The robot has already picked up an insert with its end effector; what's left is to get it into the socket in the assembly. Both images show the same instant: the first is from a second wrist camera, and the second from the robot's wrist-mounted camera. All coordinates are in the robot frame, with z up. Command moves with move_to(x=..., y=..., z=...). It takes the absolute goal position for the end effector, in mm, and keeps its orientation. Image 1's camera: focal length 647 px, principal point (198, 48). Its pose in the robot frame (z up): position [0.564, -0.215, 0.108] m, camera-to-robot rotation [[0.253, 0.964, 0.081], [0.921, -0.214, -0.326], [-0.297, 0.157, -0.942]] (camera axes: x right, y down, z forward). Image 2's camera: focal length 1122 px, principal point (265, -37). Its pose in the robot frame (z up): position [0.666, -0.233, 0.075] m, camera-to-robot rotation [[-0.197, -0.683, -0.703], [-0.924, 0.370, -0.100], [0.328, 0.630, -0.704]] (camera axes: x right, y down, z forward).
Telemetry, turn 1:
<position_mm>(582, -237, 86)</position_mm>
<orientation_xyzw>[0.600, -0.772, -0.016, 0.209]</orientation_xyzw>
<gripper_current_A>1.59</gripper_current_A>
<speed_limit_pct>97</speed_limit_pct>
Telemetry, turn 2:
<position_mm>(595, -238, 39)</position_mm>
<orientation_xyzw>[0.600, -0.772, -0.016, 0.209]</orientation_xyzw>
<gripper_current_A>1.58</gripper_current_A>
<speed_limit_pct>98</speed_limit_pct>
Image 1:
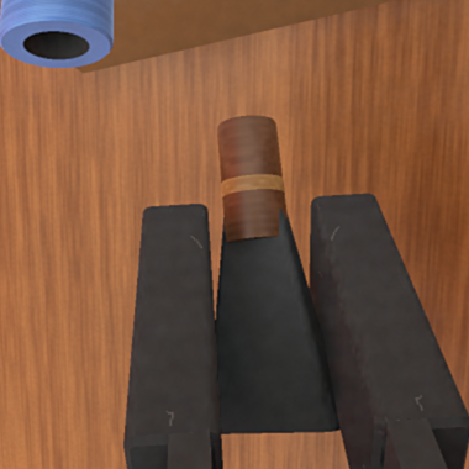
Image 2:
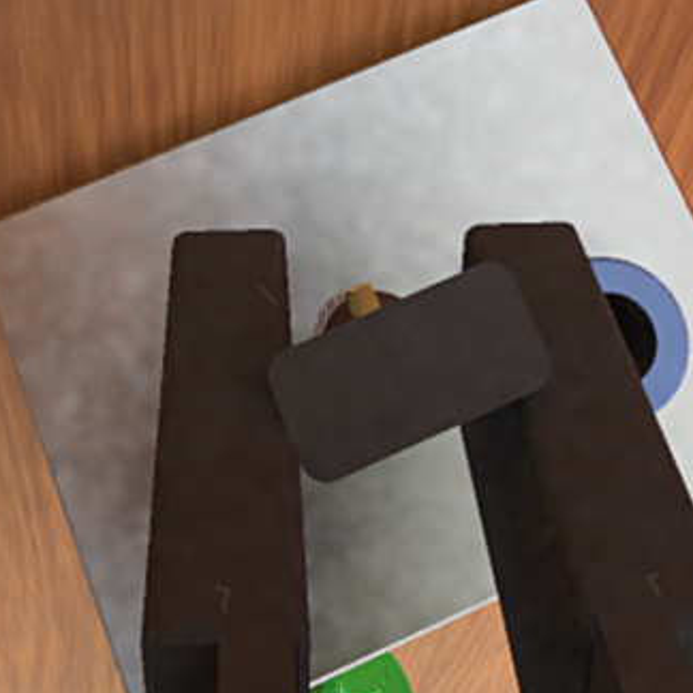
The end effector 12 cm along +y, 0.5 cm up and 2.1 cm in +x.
move_to(x=616, y=-118, z=44)
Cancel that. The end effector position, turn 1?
(582, -237, 86)
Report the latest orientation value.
[0.600, -0.772, -0.016, 0.209]
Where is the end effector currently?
(595, -238, 39)
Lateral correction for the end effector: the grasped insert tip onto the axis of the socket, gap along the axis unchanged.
move_to(x=590, y=-259, z=48)
